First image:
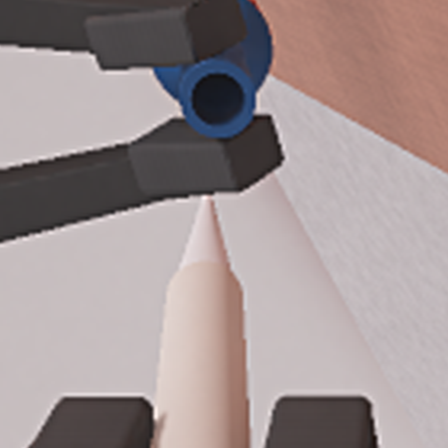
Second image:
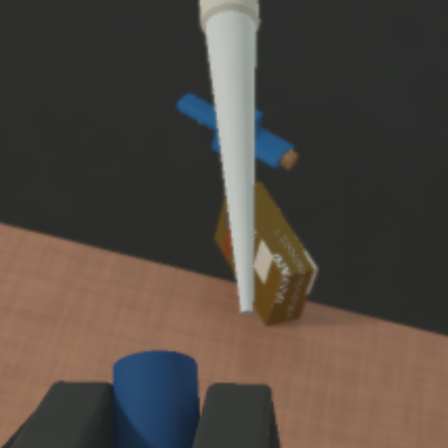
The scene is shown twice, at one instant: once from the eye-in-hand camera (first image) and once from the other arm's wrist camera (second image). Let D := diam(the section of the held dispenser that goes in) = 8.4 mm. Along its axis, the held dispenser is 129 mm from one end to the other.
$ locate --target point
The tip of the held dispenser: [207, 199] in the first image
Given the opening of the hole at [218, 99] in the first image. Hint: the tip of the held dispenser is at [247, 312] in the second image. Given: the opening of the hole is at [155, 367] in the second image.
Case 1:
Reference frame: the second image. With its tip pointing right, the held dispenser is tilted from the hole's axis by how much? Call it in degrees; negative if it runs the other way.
-1
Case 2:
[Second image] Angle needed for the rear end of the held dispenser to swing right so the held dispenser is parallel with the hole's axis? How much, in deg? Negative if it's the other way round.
-1
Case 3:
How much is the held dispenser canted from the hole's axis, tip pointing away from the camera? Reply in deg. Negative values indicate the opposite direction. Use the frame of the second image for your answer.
2
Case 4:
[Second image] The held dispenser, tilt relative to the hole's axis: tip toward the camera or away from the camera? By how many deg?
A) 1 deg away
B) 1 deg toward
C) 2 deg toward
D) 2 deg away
D
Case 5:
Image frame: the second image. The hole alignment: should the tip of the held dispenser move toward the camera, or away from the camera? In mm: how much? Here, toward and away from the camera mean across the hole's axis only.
away, 7 mm
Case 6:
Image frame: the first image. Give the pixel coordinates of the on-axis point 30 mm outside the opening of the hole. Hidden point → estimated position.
[222, 129]
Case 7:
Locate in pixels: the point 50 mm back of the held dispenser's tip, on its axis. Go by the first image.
[205, 288]
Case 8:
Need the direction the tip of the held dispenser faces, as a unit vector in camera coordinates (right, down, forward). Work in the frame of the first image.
[-0.11, -0.32, 0.94]
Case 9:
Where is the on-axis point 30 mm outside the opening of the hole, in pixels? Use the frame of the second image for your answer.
[148, 198]
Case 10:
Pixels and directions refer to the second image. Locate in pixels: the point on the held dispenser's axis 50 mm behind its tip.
[231, 41]
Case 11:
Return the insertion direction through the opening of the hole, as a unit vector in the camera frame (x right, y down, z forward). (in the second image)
[0.09, 0.90, -0.43]
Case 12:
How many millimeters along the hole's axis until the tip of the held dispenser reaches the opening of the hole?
5 mm
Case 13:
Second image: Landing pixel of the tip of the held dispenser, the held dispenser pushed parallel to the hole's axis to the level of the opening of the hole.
[249, 341]
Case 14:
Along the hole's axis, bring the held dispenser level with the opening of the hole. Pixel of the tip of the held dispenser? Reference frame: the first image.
[207, 193]
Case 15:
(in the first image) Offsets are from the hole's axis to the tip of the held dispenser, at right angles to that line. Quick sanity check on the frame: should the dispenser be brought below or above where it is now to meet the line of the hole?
Above
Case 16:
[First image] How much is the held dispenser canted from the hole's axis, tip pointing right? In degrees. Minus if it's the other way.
1
